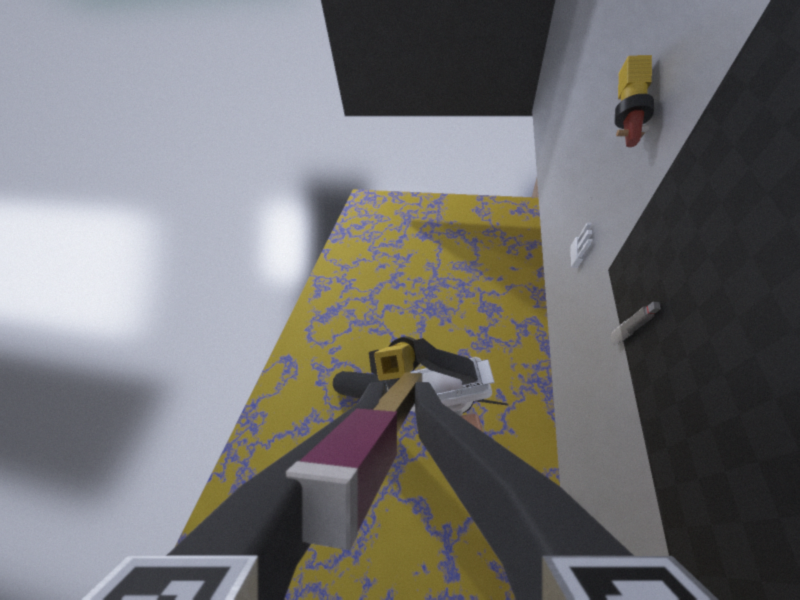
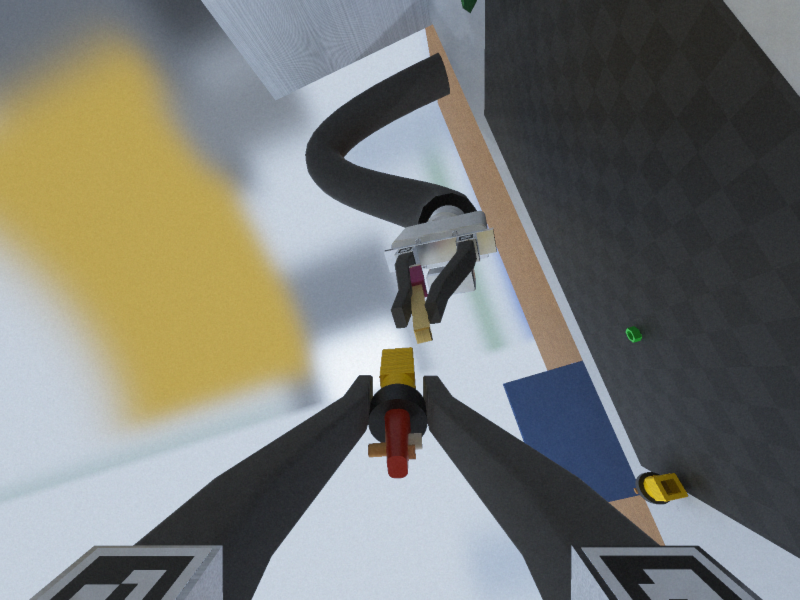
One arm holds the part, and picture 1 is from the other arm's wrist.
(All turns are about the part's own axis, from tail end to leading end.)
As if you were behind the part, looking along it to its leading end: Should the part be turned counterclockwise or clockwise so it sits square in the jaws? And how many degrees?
5 degrees clockwise
